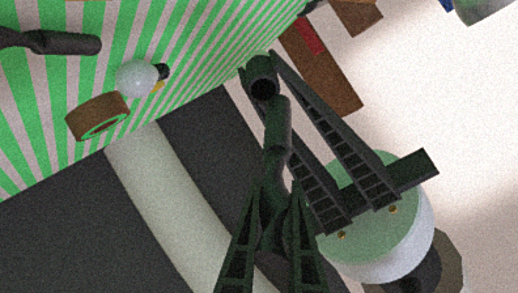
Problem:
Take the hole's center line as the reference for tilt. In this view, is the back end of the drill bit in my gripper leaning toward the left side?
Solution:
Yes

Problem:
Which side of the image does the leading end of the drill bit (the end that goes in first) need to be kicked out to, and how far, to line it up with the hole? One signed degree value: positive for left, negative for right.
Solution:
7°

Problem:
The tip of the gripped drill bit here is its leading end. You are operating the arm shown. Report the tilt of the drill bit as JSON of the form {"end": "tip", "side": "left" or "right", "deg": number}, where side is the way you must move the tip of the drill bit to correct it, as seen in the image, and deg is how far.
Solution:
{"end": "tip", "side": "left", "deg": 7}

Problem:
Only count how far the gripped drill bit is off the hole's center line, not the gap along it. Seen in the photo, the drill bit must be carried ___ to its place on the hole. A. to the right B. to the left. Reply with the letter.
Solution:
B

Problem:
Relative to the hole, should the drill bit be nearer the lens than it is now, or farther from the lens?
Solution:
Nearer

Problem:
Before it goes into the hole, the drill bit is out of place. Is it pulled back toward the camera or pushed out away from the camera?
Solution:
Pushed out

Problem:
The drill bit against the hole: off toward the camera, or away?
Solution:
away
